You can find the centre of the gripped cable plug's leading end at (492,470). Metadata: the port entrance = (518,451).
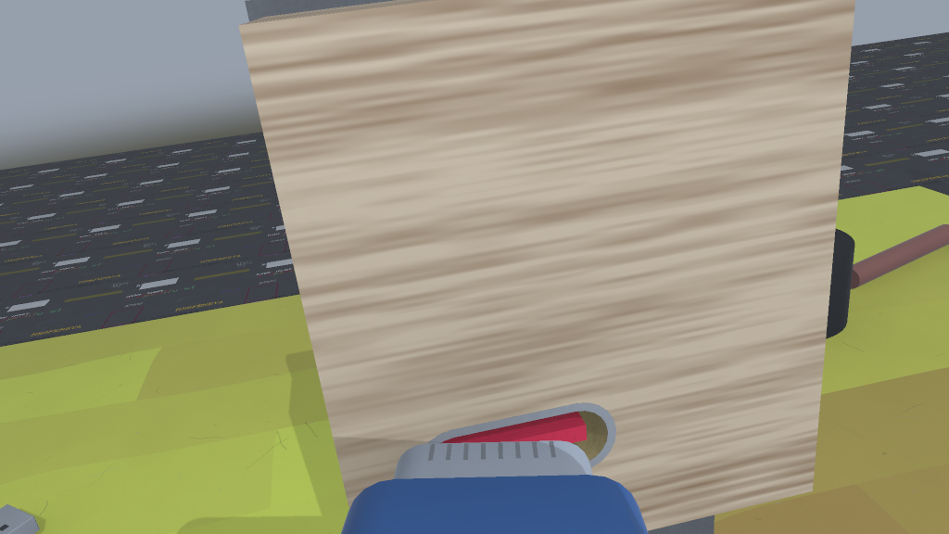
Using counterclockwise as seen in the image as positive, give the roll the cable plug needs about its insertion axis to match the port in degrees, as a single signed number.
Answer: 5
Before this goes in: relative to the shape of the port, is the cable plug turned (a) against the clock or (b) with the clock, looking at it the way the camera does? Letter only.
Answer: b
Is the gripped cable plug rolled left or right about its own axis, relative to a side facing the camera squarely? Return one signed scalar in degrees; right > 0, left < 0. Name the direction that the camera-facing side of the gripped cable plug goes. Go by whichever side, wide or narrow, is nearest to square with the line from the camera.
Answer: -1
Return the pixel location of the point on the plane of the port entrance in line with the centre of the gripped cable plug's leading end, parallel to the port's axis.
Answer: (486,451)
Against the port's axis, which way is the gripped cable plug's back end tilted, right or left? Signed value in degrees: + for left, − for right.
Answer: 9
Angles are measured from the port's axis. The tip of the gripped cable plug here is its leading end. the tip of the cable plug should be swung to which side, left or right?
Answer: left
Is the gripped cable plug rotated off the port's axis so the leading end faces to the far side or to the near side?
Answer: far side
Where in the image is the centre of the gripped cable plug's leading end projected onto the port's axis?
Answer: (526,470)
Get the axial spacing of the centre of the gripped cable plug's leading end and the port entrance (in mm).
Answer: 3.7 mm
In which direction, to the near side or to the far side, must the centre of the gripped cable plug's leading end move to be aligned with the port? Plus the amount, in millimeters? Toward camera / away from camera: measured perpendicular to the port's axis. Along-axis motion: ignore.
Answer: far side, 1.8 mm
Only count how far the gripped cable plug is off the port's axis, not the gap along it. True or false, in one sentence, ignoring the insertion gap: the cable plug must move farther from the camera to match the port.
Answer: True, it must move farther from the camera.
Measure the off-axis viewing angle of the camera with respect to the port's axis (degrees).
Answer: 39°
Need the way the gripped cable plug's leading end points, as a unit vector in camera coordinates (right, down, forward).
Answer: [0.02, -0.25, 0.97]
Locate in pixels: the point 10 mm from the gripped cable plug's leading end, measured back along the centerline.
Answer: (493,522)
